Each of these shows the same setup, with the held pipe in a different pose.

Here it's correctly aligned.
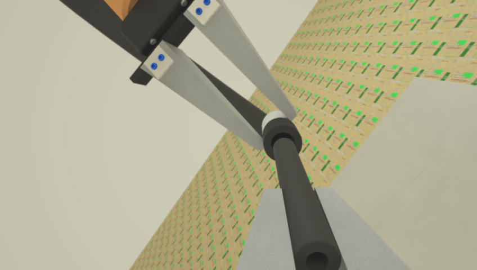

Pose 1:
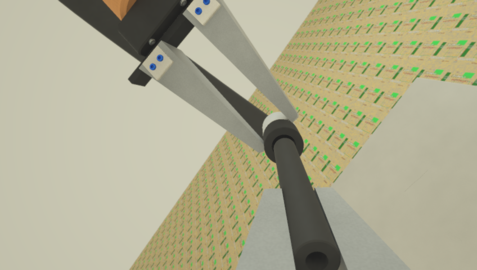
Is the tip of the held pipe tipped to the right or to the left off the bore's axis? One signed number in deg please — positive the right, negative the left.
0
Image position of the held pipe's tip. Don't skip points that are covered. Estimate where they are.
(284, 148)

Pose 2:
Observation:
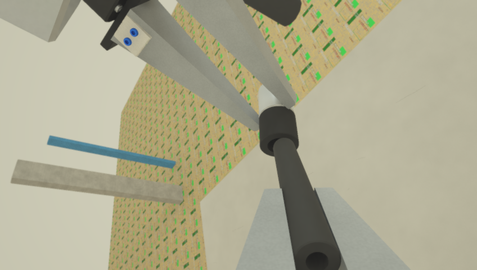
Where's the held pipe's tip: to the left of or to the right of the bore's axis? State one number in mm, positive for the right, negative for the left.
3
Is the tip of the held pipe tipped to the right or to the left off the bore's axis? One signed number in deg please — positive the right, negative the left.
-3
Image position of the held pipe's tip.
(284, 148)

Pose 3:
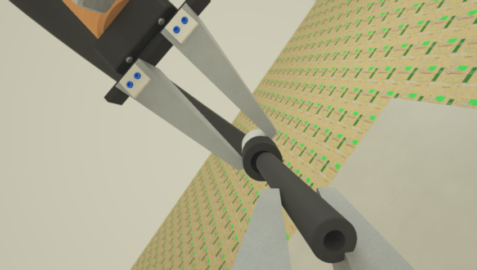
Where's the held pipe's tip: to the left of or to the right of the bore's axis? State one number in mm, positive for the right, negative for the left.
2
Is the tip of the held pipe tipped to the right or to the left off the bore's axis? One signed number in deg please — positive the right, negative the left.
-6
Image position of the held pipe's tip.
(266, 163)
